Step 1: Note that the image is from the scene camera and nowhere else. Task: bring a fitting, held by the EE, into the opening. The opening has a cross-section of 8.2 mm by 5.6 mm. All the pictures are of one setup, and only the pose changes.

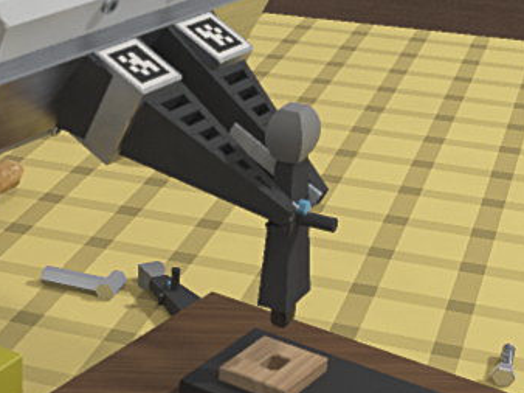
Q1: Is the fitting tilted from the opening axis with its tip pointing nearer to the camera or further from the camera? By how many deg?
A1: 2° further
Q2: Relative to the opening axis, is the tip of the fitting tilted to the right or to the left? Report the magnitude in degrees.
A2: 2° right
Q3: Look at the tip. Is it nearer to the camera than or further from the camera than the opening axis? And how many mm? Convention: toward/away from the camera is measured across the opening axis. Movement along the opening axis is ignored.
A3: 2.0 mm further
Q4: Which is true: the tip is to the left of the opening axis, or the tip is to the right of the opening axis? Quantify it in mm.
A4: 1.1 mm right
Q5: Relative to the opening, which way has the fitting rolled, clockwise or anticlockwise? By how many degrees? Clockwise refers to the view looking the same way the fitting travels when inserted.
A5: 4° anticlockwise
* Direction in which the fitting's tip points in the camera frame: [0.04, 0.86, 0.51]

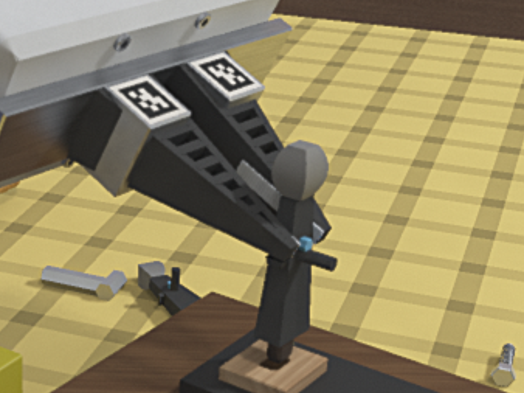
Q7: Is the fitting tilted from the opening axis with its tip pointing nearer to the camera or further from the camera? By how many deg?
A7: 2° nearer
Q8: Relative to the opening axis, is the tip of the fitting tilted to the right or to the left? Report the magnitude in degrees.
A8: 1° left
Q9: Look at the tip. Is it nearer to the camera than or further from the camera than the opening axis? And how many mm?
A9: 2.0 mm further
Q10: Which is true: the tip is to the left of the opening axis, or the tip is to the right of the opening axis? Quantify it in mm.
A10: 1.1 mm right
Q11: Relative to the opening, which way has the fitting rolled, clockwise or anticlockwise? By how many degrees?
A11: 3° clockwise
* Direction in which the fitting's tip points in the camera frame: [-0.02, 0.89, 0.46]

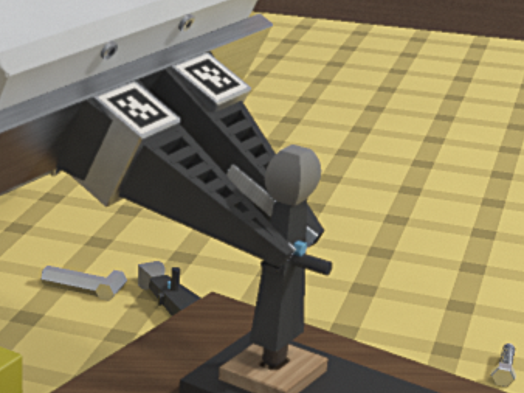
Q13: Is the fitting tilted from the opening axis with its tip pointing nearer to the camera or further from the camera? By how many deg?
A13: 0°
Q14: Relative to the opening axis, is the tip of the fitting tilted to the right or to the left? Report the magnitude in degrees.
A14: 0°
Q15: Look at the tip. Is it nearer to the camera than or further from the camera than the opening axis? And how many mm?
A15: 0.0 mm
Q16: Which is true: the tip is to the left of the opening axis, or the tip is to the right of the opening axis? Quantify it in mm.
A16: 0.0 mm
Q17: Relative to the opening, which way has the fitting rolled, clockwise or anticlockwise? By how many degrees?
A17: 0°
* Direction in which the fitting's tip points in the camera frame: [-0.01, 0.87, 0.49]

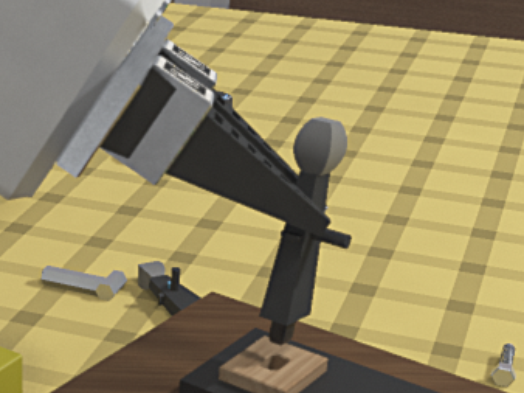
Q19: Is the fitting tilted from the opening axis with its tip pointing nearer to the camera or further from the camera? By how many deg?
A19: 9° nearer
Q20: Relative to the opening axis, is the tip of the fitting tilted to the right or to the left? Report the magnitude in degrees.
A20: 6° left
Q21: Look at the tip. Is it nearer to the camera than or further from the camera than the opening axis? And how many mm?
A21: 1.5 mm further
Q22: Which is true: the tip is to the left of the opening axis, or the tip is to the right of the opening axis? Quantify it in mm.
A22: 0.9 mm right
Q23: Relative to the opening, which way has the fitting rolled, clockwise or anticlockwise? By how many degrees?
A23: 3° anticlockwise
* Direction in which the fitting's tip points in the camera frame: [-0.13, 0.92, 0.36]

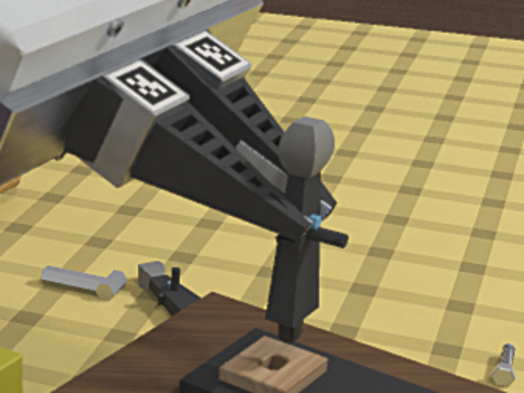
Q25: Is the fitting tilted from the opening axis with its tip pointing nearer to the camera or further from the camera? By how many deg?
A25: 0°
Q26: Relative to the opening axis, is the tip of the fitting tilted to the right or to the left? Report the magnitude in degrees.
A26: 1° right
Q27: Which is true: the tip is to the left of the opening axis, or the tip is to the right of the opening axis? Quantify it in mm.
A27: 3.5 mm right
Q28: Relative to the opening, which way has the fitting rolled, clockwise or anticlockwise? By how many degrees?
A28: 2° anticlockwise
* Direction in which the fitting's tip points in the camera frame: [0.01, 0.88, 0.48]

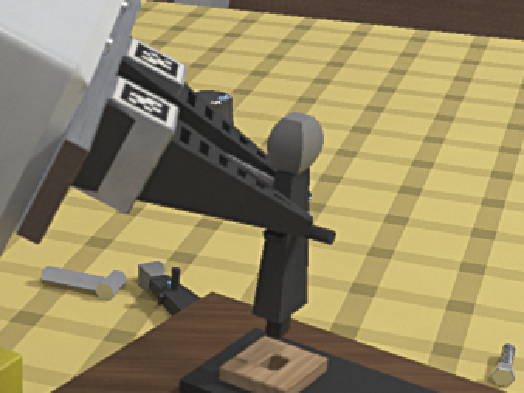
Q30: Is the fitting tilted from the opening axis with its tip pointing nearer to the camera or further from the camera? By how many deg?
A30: 0°
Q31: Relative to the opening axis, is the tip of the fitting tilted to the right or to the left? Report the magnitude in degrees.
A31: 0°
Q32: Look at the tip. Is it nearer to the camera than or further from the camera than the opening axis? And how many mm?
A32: 0.0 mm
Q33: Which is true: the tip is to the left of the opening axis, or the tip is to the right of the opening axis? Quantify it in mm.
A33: 0.1 mm right
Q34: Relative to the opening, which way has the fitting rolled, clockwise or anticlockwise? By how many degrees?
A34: 0°
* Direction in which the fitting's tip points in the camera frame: [0.00, 0.87, 0.49]

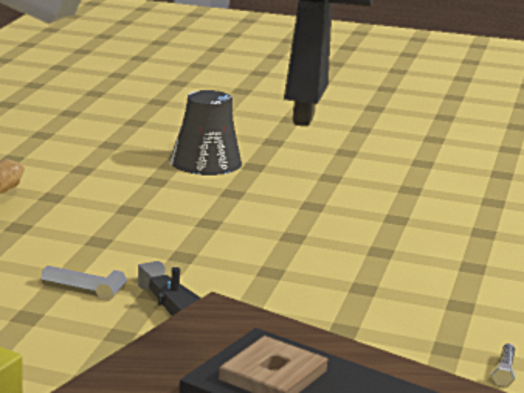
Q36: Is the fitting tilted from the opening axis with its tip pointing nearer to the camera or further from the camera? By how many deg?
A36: 0°
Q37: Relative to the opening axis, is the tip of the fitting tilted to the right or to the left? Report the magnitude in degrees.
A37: 0°
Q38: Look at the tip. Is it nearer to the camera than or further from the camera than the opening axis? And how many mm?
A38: 2.2 mm further
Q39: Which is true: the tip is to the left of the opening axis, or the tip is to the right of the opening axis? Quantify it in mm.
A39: 1.1 mm right
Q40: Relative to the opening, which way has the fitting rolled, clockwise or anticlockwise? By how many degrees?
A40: 19° anticlockwise
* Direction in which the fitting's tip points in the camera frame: [-0.01, 0.87, 0.49]

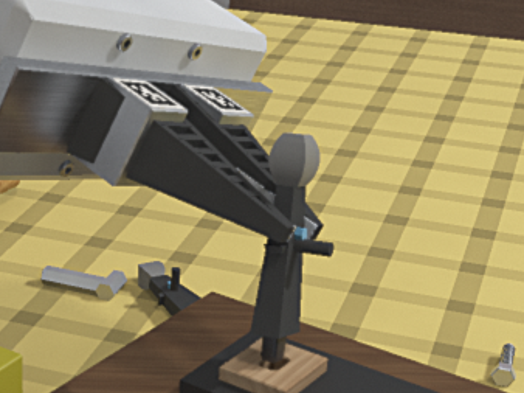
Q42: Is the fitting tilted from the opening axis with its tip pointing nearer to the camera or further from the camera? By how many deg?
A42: 18° nearer
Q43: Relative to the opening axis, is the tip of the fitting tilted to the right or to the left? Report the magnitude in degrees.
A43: 1° left
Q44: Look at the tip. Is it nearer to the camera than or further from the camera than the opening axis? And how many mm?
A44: 1.1 mm nearer
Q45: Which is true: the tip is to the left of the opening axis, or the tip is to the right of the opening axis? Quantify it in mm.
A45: 0.7 mm left
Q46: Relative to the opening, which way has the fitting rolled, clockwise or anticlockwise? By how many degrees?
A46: 6° anticlockwise
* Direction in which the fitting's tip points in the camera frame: [-0.08, 0.98, 0.20]
